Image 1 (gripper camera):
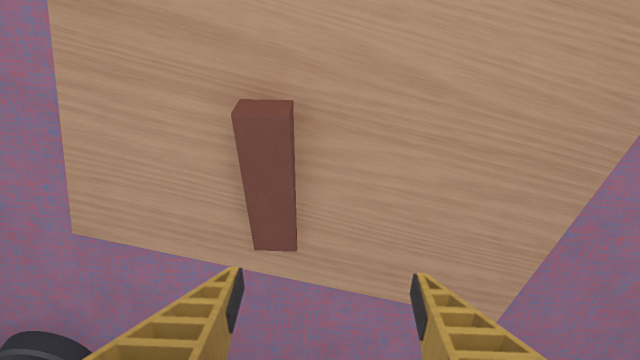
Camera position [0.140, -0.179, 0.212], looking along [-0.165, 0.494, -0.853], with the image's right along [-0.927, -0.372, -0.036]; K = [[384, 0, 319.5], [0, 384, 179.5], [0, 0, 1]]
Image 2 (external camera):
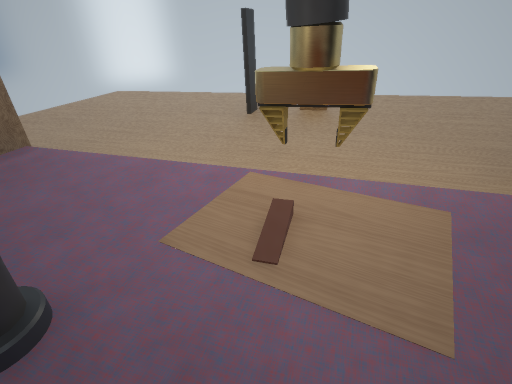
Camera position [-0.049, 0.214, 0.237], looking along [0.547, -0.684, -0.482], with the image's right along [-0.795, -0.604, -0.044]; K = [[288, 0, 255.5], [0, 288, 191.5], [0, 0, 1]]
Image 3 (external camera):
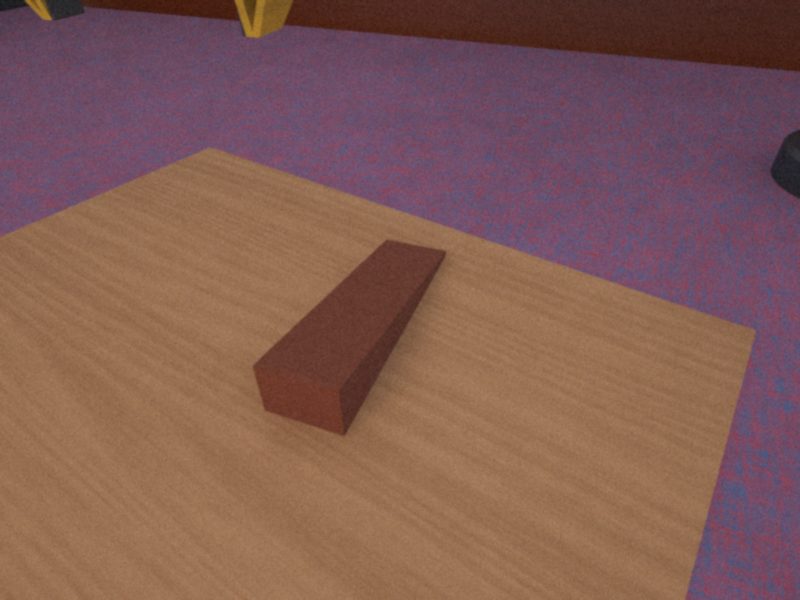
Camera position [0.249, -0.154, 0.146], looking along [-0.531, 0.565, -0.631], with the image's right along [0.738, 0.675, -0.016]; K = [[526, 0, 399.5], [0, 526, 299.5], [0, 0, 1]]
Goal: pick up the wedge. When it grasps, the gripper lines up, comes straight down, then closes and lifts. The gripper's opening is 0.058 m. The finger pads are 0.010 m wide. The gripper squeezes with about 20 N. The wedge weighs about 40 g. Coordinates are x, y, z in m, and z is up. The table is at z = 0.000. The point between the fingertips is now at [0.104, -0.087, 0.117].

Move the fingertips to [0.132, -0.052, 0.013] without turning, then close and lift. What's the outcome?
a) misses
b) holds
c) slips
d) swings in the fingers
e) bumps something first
b
